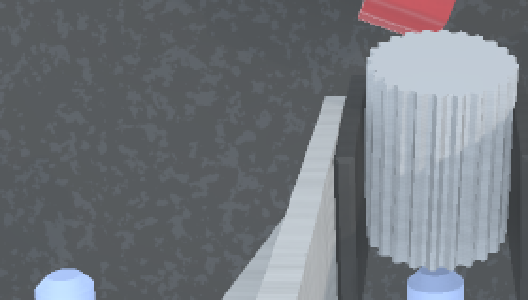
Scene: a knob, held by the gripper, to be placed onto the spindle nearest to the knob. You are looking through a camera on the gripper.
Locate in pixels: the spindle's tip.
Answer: [435, 269]
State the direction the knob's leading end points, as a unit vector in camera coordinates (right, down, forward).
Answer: [-0.04, 0.94, 0.34]
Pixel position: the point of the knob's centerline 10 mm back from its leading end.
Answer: [438, 139]
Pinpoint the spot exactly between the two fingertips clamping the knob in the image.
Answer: [437, 150]
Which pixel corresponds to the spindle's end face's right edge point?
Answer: [451, 269]
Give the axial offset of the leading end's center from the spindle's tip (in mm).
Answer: 4
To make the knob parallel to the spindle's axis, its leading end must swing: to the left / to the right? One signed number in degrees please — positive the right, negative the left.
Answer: 2.8
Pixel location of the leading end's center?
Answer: [434, 227]
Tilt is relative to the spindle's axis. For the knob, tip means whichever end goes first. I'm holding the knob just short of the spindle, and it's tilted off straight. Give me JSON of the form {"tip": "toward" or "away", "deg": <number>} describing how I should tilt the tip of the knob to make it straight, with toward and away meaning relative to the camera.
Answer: {"tip": "toward", "deg": 13.0}
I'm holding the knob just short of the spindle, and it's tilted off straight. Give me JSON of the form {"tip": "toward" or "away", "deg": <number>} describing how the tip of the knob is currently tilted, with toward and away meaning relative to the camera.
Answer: {"tip": "away", "deg": 13.0}
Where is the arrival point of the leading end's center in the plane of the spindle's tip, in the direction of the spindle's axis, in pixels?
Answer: [435, 269]
